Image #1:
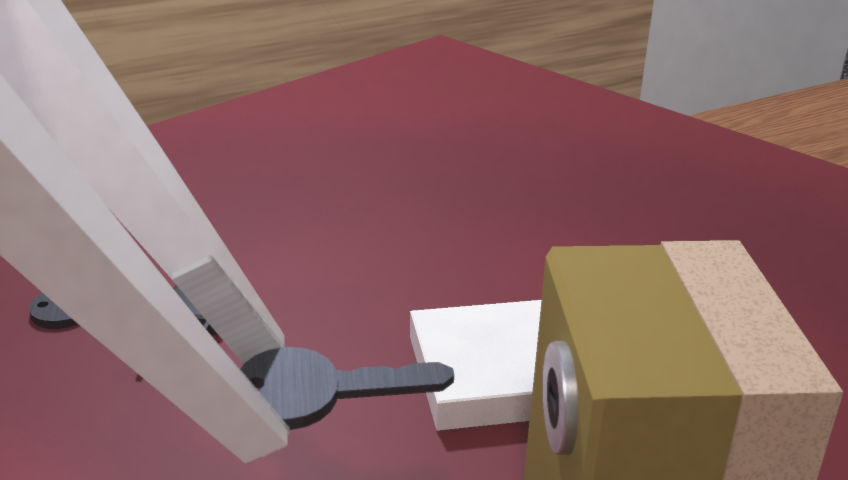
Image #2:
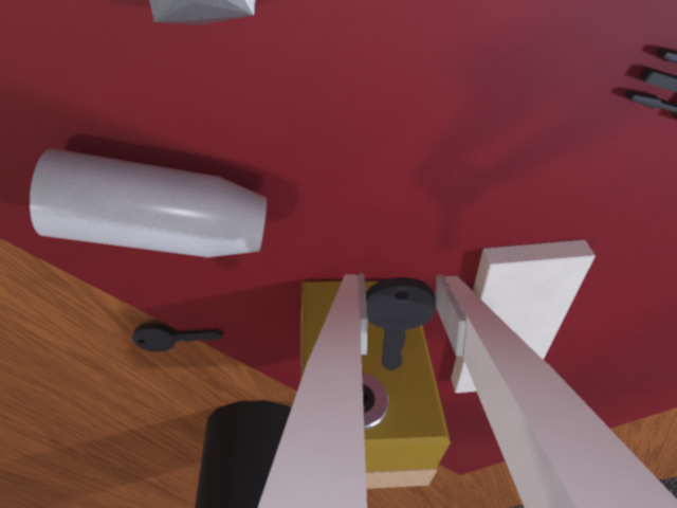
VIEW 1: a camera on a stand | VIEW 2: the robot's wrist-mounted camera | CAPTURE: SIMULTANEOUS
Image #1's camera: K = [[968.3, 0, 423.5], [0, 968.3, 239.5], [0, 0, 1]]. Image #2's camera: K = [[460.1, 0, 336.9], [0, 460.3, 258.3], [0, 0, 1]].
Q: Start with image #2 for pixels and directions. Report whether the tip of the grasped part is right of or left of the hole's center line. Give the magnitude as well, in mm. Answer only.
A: 9.3 mm right
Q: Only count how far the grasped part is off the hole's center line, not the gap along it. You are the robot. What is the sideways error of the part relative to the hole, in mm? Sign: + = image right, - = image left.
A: +9.3 mm
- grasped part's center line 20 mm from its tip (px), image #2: [395, 336]
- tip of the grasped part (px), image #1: [453, 375]
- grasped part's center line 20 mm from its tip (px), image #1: [365, 381]
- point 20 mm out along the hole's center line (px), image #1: [461, 400]
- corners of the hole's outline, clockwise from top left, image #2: [348, 394], [367, 394], [368, 401], [349, 401]
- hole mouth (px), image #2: [358, 398]
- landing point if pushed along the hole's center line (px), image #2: [383, 394]
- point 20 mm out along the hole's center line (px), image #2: [363, 371]
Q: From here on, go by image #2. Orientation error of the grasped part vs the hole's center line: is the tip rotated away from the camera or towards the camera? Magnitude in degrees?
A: 1 degree away
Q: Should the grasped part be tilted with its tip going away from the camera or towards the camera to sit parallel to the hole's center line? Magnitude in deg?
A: 1 degree towards
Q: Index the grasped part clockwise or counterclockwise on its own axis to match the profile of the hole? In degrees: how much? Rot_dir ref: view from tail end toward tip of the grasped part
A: 5 degrees counterclockwise
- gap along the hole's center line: 20.7 mm
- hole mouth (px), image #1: [552, 397]
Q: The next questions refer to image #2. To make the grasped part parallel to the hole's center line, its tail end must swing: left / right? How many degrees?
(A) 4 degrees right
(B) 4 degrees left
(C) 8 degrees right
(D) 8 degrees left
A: A
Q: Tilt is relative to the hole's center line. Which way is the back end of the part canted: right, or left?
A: It's canted left.
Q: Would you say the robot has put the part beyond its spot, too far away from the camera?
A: Yes
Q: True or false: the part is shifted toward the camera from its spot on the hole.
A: False
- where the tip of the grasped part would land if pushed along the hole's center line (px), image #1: [544, 373]
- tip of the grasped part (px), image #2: [390, 367]
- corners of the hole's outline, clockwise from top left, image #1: [550, 381], [556, 404], [555, 415], [549, 392]
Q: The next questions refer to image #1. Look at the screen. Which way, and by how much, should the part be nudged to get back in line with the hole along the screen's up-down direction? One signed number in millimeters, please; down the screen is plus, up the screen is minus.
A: +5.5 mm
